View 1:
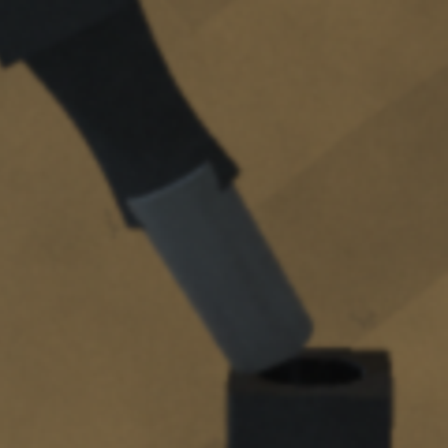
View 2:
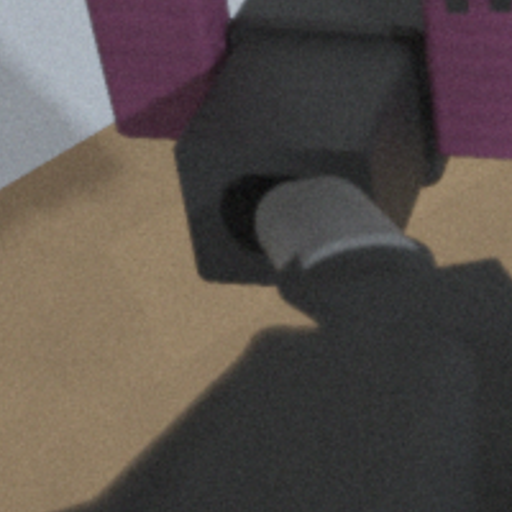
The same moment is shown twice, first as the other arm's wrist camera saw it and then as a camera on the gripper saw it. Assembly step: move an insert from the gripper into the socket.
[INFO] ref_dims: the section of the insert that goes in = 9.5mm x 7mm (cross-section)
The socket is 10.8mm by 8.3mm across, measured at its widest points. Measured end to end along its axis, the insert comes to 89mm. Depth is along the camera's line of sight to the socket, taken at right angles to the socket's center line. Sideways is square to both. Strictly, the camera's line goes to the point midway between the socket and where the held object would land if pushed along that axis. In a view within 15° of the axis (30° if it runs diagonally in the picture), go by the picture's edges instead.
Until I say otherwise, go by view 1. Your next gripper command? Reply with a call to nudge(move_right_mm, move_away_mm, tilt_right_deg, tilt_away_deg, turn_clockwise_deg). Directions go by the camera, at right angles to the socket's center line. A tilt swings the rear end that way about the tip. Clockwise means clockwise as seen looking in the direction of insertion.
nudge(3.9, 2.4, 26, 19, 3)

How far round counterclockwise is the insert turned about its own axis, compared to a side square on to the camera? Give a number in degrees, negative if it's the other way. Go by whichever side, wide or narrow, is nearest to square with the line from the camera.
-14

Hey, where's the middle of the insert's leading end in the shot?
[272, 344]

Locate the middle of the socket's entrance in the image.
[310, 370]

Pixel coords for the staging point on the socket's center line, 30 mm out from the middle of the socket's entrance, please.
[316, 66]

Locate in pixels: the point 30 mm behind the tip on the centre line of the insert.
[120, 95]

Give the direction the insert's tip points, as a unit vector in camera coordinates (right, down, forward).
[0.42, 0.63, 0.65]

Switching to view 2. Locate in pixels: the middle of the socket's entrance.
[281, 219]

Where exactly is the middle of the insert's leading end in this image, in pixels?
[312, 219]

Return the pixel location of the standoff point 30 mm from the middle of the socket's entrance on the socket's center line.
[174, 439]

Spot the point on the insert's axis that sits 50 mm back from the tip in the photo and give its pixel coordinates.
[464, 403]

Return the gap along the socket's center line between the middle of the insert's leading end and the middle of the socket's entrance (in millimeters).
3.5 mm

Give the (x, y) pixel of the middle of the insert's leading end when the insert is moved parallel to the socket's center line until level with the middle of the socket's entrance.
[322, 197]

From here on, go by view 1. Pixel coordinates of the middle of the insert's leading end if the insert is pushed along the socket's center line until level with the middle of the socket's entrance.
[272, 378]

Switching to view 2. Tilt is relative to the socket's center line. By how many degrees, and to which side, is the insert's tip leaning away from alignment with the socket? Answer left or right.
14 degrees, left
